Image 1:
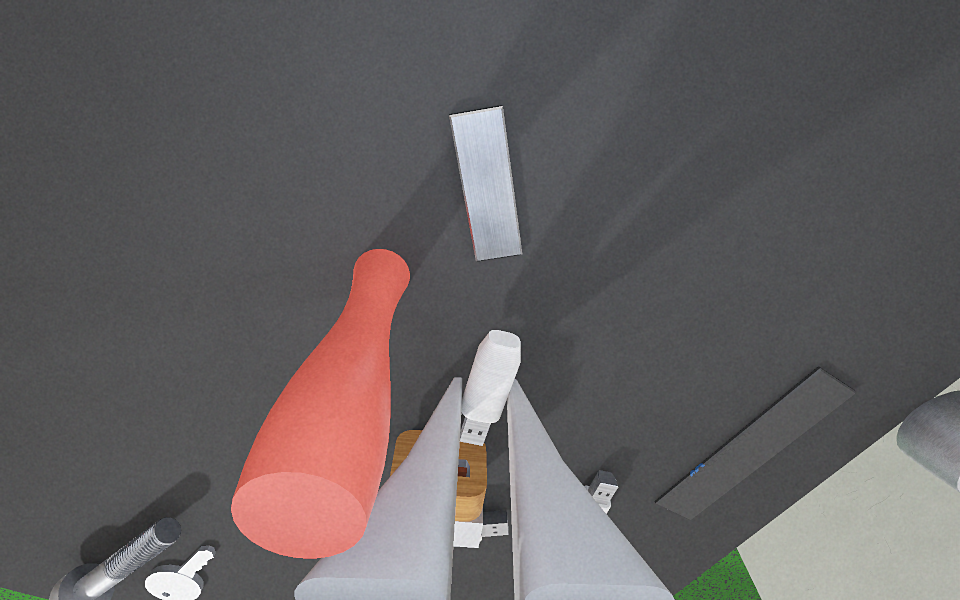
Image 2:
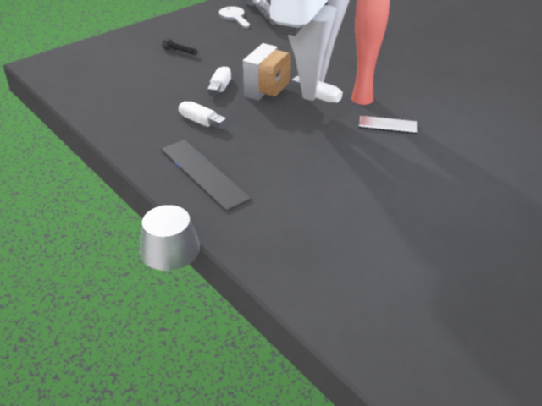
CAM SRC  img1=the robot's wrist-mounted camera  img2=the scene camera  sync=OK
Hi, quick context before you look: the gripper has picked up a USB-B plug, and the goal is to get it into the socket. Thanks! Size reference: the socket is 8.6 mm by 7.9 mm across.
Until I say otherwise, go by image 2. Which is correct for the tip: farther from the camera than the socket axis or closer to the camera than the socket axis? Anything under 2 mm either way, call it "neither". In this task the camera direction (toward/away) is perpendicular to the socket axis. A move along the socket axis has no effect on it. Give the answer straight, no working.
Closer

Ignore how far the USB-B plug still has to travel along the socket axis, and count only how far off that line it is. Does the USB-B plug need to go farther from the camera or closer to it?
Farther from the camera, by 2.4 mm.

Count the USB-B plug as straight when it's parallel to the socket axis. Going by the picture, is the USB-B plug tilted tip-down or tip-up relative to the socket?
tip-up

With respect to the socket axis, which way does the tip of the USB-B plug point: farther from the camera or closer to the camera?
Farther

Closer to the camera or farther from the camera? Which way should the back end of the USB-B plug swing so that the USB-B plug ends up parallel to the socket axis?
Farther

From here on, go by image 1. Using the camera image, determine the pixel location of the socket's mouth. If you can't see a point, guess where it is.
[458, 467]

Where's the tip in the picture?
[471, 436]

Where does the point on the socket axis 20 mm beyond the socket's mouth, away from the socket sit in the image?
[464, 426]

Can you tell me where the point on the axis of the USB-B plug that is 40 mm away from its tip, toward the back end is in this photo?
[502, 344]

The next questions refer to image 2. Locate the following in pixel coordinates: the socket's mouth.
[278, 75]

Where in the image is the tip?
[294, 81]

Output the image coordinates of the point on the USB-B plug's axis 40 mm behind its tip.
[336, 96]

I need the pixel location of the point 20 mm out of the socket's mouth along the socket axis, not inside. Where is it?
[300, 81]

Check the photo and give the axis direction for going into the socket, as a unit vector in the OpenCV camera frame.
[-0.89, -0.30, 0.35]

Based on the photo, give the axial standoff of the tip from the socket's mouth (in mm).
16.0 mm

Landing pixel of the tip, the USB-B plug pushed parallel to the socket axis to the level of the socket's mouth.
[276, 77]

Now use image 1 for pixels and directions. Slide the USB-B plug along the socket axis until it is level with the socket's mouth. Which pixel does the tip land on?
[466, 468]
